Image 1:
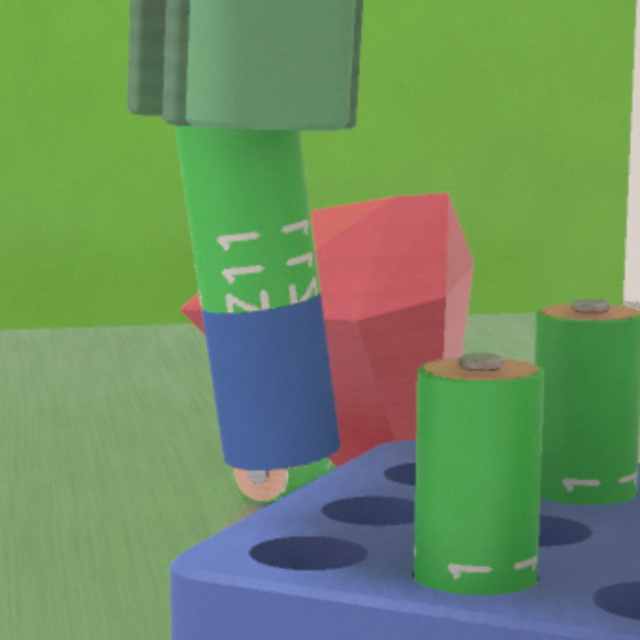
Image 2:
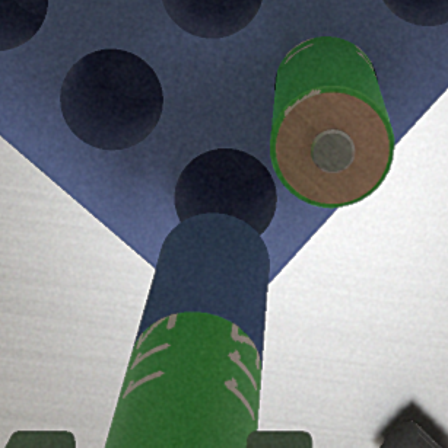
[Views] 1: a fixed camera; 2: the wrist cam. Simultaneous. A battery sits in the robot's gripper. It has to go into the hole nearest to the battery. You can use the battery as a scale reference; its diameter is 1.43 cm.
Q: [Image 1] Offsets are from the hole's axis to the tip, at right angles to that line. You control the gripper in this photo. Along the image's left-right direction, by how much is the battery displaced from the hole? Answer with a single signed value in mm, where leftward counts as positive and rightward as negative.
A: +3.1 mm

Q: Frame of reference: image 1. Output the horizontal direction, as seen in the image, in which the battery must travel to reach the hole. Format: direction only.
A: right

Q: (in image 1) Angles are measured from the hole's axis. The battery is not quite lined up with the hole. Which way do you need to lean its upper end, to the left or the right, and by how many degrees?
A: To the right, 8°

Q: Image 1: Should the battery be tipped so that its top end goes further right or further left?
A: right

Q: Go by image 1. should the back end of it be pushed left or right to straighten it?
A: right

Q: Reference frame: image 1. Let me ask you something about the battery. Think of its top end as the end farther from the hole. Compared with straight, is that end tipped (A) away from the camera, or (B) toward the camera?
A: B

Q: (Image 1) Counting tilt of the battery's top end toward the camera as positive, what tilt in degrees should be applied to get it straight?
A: -2°

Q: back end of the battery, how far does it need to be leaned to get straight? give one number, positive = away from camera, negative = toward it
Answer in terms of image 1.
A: +2°
